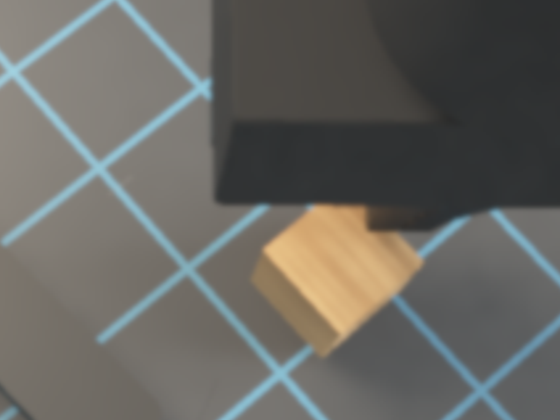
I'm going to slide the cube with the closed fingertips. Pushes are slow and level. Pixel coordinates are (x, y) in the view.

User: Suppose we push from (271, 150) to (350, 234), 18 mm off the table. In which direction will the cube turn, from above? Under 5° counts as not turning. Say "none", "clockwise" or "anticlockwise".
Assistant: clockwise
